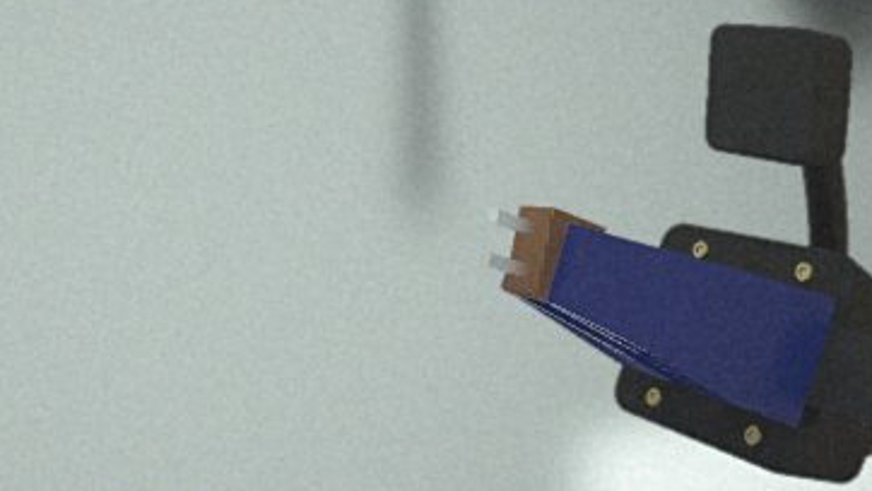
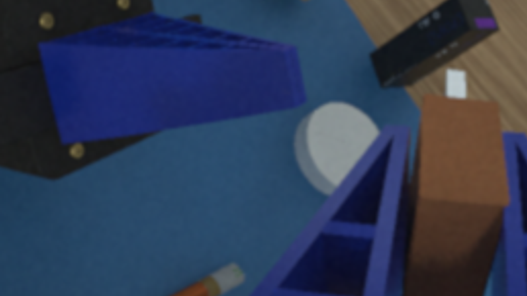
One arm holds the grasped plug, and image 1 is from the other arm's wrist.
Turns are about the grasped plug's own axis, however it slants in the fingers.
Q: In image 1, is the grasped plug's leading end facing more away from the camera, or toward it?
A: Toward
